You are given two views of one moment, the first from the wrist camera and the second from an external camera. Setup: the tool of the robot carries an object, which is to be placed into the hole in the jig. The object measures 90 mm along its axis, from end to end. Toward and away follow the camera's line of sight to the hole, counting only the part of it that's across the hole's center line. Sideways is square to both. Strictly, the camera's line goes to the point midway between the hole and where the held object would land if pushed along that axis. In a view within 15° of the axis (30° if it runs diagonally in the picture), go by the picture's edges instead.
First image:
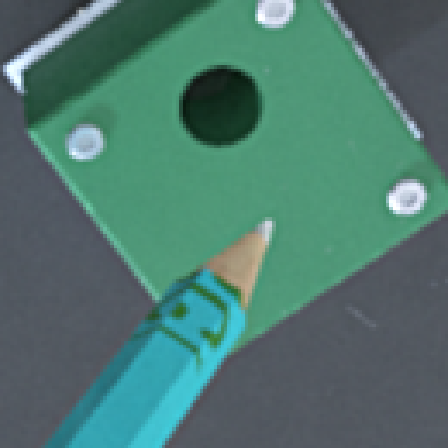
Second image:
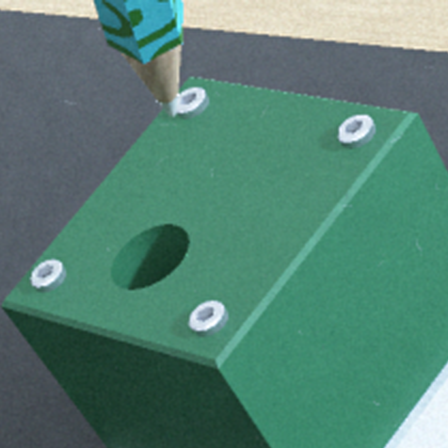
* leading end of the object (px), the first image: (269, 223)
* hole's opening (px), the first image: (221, 106)
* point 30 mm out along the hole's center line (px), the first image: (258, 178)
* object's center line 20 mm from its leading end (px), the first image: (210, 302)
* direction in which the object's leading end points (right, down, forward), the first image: [0.47, -0.42, 0.77]
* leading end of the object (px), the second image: (172, 113)
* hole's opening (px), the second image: (149, 256)
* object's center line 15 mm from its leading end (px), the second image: (153, 49)
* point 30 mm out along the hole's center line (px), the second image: (29, 75)
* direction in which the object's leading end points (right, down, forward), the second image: [0.10, 0.25, 0.96]
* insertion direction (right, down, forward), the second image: [0.42, 0.57, 0.70]
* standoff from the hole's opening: 13.5 mm
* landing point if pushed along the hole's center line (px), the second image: (221, 192)
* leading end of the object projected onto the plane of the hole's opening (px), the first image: (252, 189)
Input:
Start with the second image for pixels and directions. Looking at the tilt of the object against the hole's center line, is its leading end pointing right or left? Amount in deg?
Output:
7 degrees left
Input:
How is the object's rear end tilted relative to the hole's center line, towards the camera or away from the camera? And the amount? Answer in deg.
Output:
30 degrees towards
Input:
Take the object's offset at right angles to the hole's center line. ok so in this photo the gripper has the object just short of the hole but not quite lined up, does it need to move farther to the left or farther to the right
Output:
farther to the left
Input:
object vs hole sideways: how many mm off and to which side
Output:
11.8 mm, right
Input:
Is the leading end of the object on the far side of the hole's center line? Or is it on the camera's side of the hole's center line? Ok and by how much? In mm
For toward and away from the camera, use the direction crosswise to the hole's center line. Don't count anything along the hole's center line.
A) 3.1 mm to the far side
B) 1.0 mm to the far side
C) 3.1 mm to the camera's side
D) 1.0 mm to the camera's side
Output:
A
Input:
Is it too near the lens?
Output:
No
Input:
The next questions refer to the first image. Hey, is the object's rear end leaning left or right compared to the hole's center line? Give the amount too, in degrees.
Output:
30 degrees left
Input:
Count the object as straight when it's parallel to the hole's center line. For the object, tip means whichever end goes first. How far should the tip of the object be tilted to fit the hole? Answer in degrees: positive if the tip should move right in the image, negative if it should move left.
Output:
-30°
